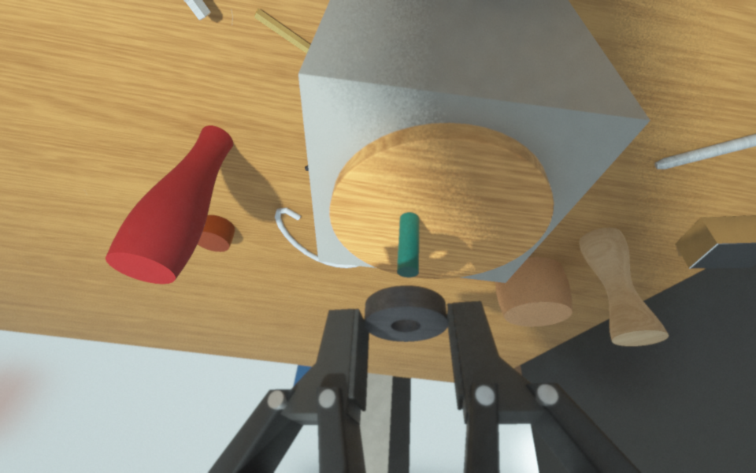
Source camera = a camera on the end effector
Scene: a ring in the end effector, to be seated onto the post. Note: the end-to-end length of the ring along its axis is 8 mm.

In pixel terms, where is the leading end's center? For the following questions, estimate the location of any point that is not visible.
(405, 305)
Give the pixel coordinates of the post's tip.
(407, 272)
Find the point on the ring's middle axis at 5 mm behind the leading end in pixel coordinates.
(405, 318)
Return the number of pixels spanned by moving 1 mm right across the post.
2.6
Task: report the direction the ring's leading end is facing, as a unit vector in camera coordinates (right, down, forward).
[0.02, -0.78, 0.63]
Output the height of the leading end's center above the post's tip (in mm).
15 mm
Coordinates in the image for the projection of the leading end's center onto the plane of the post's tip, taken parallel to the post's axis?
(406, 269)
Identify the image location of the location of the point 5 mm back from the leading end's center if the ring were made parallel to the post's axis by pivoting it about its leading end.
(404, 318)
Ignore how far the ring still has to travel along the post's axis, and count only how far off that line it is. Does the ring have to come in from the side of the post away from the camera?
No
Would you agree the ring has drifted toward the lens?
Yes
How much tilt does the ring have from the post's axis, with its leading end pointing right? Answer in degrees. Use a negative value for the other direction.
-3.4
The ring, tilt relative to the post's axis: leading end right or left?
left
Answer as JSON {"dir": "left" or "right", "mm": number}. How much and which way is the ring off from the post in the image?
{"dir": "left", "mm": 1}
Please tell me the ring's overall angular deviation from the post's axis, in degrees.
4.6°
